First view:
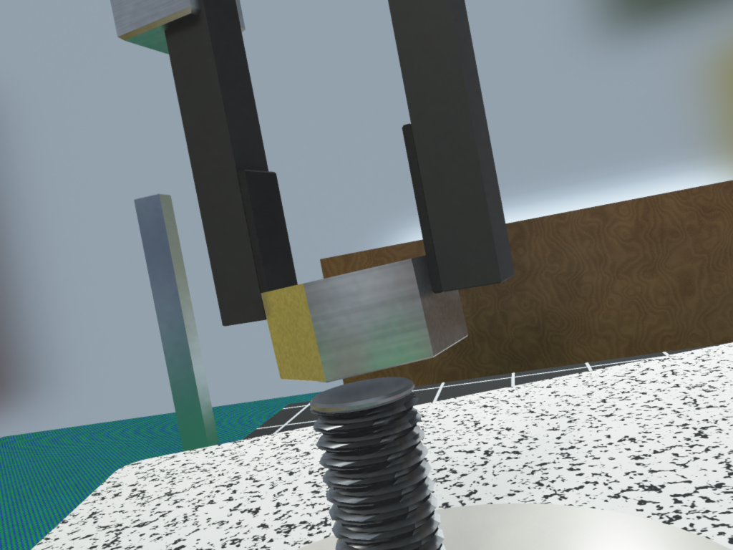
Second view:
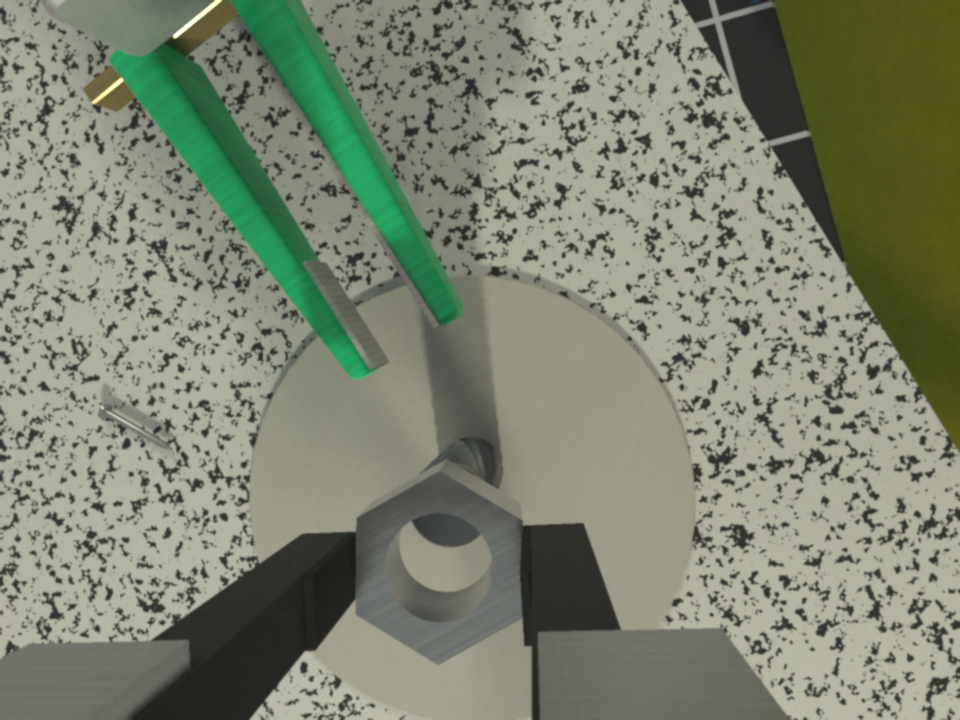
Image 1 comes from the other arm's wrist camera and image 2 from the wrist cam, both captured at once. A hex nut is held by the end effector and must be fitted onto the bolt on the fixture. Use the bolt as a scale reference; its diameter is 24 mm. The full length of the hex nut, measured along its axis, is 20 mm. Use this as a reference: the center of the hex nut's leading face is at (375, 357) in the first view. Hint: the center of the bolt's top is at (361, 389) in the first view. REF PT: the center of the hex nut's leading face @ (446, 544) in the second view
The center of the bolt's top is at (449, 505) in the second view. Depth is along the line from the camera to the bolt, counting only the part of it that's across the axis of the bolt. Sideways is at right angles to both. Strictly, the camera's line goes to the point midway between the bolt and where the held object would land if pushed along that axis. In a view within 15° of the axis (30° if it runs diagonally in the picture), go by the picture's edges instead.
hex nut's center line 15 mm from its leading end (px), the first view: (360, 294)
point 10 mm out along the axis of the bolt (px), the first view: (352, 344)
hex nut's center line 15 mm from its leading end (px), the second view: (441, 560)
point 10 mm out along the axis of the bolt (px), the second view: (444, 513)
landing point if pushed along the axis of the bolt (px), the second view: (449, 538)
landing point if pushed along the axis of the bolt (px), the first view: (379, 379)
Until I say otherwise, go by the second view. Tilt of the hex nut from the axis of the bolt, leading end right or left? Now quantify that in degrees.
2° left
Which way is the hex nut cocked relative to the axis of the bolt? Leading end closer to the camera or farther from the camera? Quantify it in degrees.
1° farther
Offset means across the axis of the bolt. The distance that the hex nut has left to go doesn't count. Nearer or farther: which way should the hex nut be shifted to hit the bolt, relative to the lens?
Nearer
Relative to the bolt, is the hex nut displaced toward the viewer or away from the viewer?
Away from the viewer
